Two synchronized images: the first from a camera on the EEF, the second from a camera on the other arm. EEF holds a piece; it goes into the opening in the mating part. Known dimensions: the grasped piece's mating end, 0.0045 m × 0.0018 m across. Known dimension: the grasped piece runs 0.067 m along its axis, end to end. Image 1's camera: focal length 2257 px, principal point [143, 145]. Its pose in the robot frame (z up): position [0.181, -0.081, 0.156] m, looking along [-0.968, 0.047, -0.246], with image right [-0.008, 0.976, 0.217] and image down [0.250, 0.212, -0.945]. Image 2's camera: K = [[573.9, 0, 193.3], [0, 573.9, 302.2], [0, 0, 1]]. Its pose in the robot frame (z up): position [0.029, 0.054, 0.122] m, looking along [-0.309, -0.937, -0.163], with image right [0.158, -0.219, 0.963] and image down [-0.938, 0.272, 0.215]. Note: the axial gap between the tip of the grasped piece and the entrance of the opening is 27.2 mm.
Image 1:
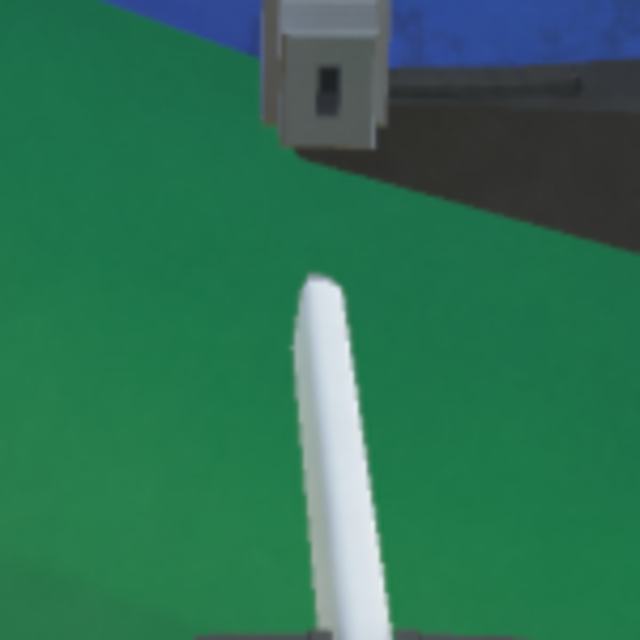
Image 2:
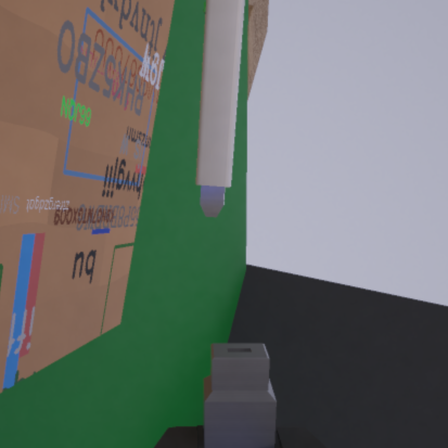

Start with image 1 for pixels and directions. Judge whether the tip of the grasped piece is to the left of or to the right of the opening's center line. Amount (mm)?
Left, 2 mm
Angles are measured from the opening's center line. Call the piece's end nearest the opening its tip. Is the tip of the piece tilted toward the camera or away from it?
away
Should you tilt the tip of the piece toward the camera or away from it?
toward
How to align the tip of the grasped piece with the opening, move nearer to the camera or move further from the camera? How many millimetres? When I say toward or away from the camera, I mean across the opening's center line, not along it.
Nearer, 6 mm
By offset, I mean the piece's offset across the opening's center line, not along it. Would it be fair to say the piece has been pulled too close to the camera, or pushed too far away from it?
pushed
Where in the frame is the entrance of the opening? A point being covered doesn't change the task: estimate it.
[328, 91]
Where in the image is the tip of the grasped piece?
[313, 289]
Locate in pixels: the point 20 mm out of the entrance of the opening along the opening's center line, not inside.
[336, 184]
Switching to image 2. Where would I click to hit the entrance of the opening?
[239, 350]
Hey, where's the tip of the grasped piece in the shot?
[211, 216]
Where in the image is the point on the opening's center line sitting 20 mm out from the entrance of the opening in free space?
[241, 254]
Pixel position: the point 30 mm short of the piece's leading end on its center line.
[222, 50]
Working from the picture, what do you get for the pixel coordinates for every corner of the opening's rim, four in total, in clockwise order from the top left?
[227, 348], [250, 348], [251, 351], [227, 351]
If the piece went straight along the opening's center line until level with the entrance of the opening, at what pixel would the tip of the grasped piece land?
[210, 346]
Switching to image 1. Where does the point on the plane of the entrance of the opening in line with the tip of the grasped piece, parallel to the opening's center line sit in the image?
[305, 152]
